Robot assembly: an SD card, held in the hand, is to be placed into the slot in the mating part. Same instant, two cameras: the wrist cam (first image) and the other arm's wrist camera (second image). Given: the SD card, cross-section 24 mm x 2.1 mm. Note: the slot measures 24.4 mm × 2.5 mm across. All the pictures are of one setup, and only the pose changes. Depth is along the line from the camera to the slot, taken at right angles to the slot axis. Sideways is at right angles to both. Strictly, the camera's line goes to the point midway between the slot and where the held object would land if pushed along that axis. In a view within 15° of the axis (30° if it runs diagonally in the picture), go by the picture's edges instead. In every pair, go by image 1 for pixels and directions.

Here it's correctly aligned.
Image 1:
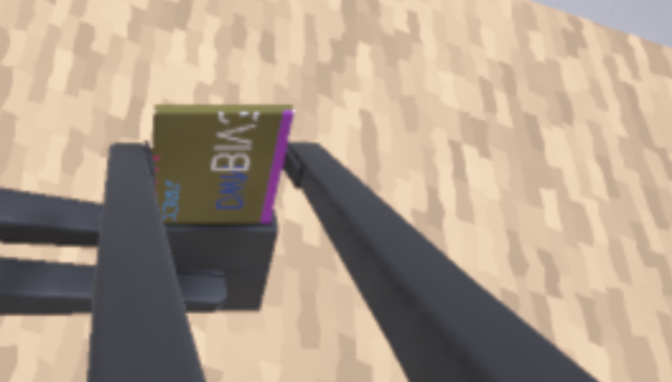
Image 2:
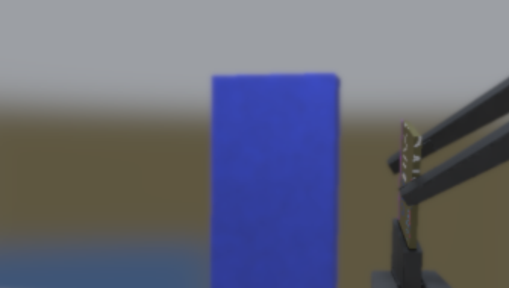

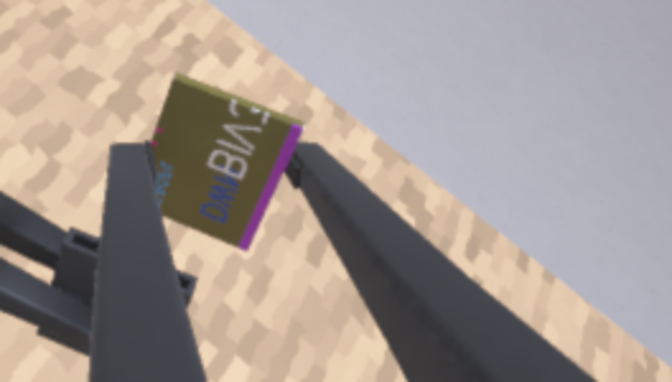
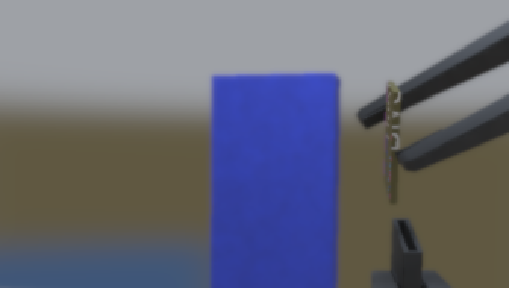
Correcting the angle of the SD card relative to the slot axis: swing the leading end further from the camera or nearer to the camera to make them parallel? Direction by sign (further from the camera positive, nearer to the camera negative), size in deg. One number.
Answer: 0
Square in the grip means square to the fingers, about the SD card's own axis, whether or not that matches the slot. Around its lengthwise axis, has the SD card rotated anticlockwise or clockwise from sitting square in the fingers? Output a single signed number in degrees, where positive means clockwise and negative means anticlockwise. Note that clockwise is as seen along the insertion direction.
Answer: 21
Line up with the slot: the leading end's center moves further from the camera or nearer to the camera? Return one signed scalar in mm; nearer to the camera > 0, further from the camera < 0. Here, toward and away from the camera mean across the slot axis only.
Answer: 4.4
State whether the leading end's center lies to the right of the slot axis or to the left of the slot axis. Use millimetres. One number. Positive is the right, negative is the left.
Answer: 8.1
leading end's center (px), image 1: (189, 224)

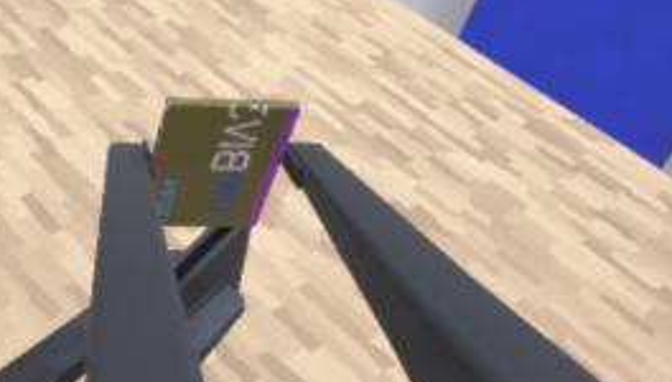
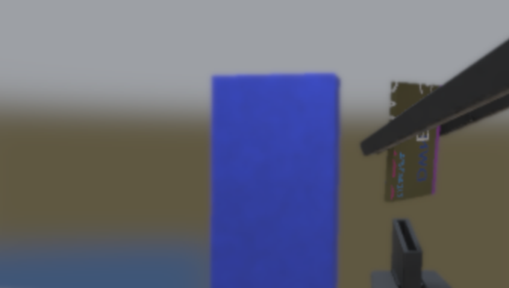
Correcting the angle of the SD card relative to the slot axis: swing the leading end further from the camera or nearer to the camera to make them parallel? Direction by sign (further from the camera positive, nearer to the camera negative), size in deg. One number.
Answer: 6
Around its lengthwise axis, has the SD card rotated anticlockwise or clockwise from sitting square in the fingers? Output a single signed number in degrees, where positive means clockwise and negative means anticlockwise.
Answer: -6
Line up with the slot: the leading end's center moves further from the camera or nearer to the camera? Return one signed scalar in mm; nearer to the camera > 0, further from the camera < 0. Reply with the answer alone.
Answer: -4.2
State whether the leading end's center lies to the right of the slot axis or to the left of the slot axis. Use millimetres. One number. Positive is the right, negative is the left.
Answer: -2.7
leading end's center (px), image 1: (195, 222)

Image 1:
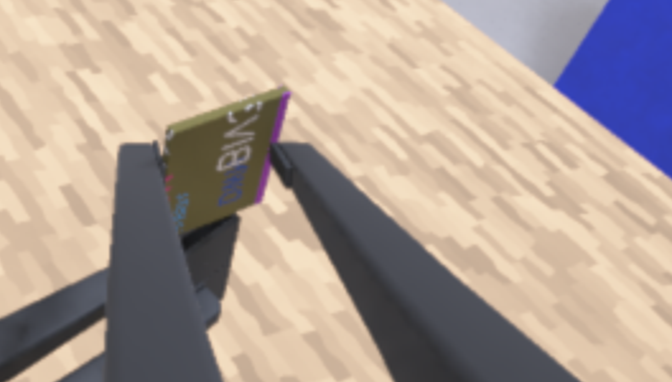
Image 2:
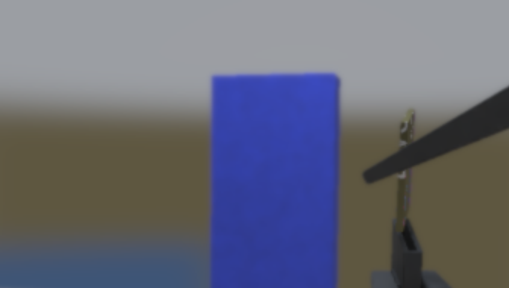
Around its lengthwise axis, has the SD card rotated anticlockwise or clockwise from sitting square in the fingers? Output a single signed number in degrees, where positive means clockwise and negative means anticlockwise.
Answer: -25
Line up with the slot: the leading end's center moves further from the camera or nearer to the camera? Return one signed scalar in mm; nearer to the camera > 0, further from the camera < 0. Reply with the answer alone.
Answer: 5.2
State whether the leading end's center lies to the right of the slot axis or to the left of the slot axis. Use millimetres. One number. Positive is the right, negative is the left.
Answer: 3.8
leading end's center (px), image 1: (207, 218)

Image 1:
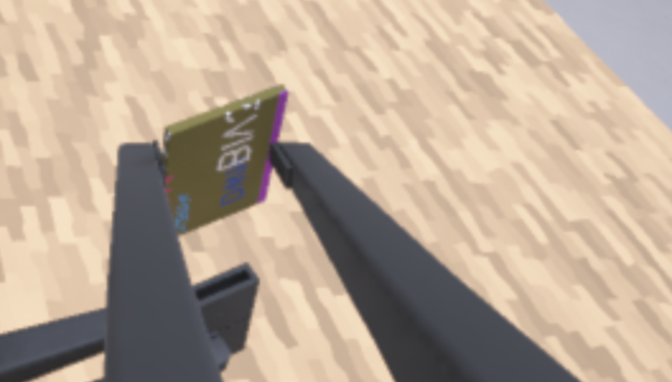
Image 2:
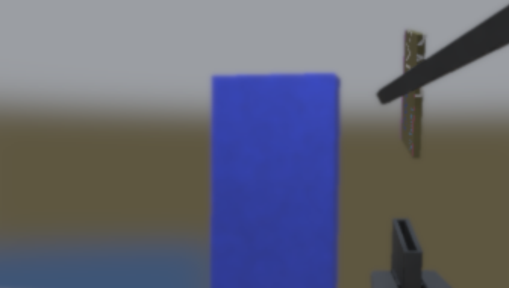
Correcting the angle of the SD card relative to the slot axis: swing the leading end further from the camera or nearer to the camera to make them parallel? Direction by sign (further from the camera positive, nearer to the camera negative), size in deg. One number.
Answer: 0
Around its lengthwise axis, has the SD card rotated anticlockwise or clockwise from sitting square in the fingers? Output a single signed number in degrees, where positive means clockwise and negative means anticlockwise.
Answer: -25
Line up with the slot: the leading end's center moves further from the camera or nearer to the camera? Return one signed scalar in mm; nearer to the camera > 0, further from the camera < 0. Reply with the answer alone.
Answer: 0.2
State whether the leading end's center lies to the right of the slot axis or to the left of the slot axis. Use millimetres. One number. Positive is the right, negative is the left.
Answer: -0.1
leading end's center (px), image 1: (210, 219)
